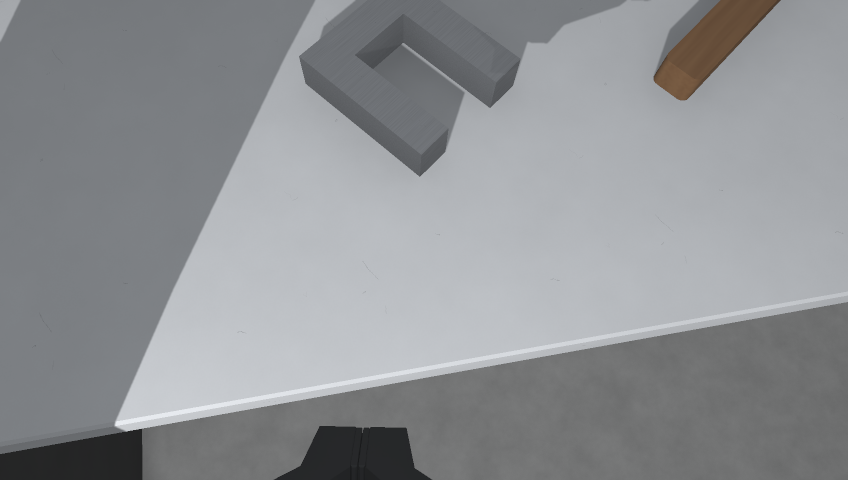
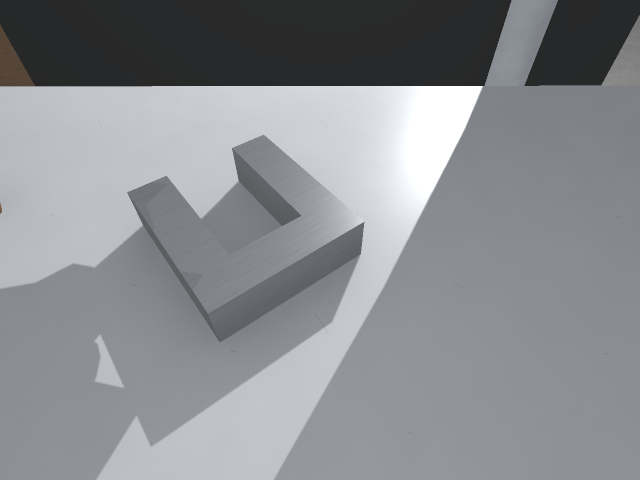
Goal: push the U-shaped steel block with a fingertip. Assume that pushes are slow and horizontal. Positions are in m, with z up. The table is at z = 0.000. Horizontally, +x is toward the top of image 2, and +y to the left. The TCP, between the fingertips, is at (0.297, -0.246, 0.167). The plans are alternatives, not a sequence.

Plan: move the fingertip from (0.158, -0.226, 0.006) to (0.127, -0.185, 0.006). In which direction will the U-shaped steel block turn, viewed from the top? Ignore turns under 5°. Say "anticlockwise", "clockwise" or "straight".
anticlockwise

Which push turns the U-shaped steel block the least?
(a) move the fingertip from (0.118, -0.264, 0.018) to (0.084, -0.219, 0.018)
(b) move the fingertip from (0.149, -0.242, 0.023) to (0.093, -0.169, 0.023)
(a)

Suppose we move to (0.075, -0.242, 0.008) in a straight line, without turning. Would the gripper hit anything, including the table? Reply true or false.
true
